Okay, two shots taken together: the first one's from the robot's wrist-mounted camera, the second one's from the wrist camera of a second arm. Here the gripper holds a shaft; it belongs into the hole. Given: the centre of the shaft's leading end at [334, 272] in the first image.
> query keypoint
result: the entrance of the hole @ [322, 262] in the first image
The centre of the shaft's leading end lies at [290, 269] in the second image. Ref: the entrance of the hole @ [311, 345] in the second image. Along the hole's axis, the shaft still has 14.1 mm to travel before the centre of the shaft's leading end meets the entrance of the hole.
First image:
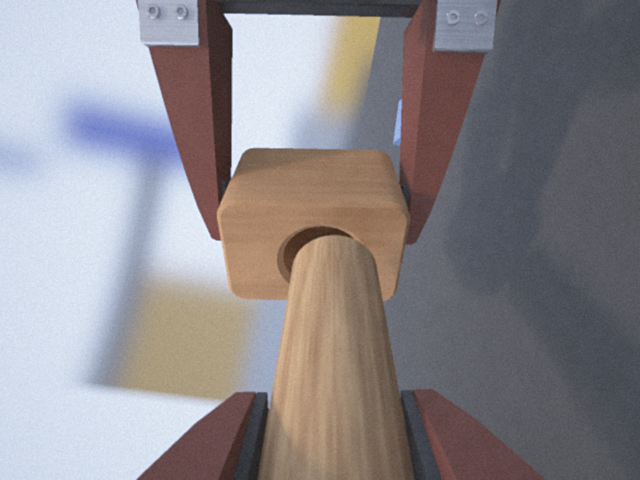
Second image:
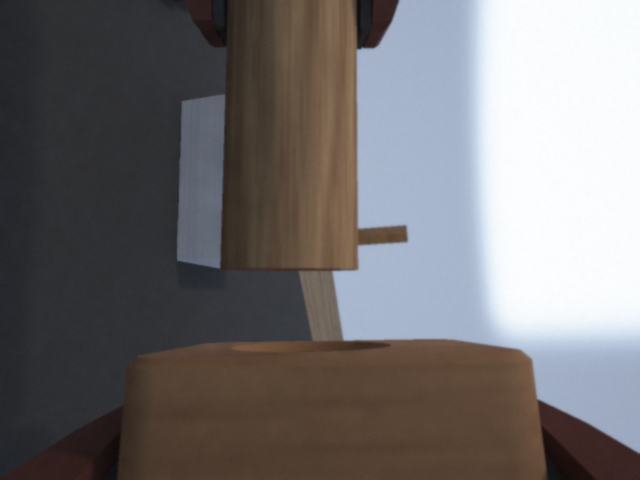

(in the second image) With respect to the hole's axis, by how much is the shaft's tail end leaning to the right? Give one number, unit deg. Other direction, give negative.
1
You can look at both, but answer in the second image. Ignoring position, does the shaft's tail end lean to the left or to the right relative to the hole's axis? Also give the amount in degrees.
right, 1 deg
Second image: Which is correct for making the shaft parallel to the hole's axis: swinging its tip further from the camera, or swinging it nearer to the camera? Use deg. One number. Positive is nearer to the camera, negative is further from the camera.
6
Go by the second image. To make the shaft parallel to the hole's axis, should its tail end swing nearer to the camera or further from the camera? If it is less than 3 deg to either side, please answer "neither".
further
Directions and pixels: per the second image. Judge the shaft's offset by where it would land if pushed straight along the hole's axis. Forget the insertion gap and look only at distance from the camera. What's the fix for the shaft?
Move it away from the camera.
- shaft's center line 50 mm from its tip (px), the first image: [335, 429]
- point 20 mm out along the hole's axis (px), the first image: [322, 305]
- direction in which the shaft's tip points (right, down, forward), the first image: [0.03, -0.50, 0.87]
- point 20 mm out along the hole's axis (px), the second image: [310, 246]
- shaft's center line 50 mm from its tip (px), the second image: [293, 15]
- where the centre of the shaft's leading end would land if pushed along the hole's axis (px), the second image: [290, 348]
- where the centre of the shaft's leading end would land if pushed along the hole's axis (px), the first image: [333, 243]
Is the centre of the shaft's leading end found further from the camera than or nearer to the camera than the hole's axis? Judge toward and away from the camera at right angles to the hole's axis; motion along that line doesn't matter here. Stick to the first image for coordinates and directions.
nearer
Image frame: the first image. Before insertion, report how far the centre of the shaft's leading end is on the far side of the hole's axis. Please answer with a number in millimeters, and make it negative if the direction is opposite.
-8
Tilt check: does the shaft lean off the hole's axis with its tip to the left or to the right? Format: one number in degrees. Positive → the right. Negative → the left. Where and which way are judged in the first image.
1
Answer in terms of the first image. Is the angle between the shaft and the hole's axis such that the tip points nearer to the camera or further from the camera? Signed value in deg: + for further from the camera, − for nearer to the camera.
6
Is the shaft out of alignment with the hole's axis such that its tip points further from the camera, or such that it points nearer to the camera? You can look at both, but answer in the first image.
further
